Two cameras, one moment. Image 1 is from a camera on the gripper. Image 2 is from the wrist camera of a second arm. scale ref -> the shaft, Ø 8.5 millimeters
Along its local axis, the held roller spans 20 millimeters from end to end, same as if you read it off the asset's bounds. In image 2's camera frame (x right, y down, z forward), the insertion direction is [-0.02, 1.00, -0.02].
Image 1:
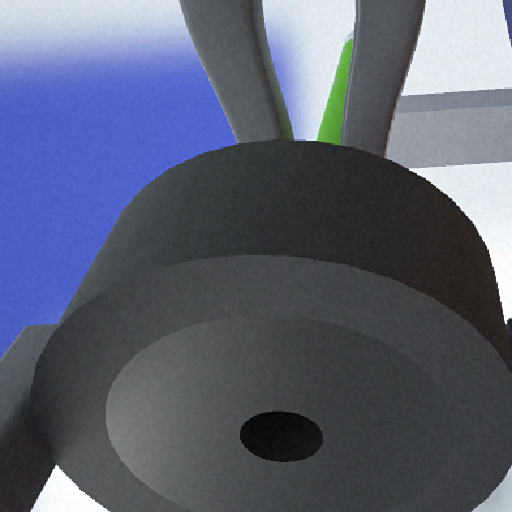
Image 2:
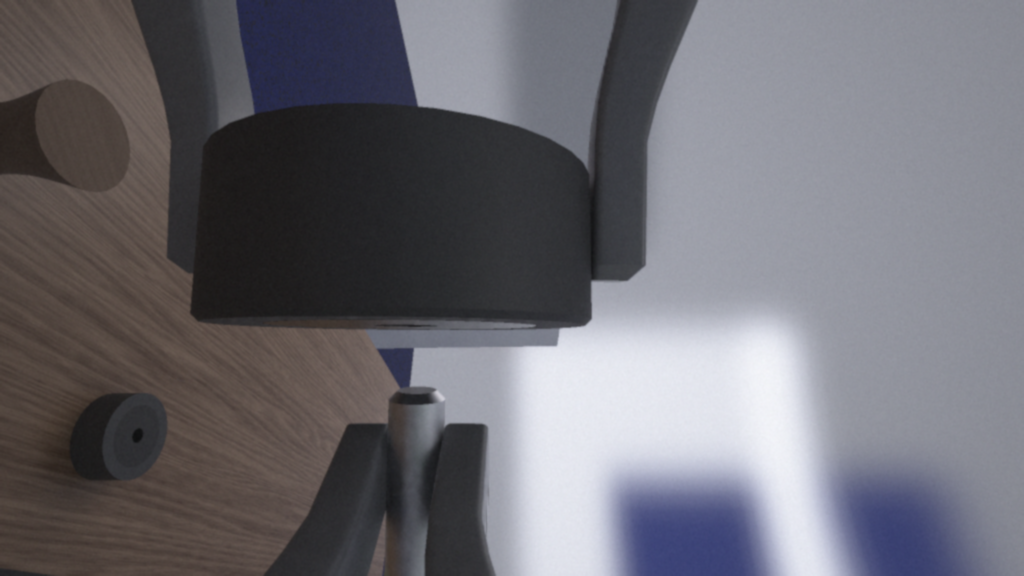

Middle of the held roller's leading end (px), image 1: (302, 300)
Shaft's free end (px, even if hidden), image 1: (315, 289)
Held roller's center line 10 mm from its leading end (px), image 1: (293, 362)
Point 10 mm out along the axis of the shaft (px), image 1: (306, 337)
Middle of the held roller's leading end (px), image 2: (406, 325)
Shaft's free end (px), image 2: (417, 390)
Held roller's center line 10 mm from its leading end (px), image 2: (407, 254)
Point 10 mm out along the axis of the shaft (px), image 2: (418, 324)
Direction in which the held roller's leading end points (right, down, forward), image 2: [0.00, 0.99, -0.12]
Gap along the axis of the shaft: 10.1 mm
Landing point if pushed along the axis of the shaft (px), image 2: (404, 399)
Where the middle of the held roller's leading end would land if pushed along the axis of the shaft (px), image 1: (312, 254)
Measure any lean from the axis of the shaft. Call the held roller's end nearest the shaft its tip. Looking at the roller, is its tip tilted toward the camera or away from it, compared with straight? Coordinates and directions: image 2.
toward
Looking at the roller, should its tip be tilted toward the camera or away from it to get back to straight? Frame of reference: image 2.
away
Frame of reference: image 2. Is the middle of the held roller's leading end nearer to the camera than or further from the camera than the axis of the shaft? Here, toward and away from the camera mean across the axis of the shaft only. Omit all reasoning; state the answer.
Nearer
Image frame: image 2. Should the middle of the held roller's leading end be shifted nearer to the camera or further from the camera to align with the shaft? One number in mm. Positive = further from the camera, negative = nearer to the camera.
6.3
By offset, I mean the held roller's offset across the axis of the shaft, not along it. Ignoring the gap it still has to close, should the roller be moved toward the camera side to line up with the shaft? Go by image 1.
No
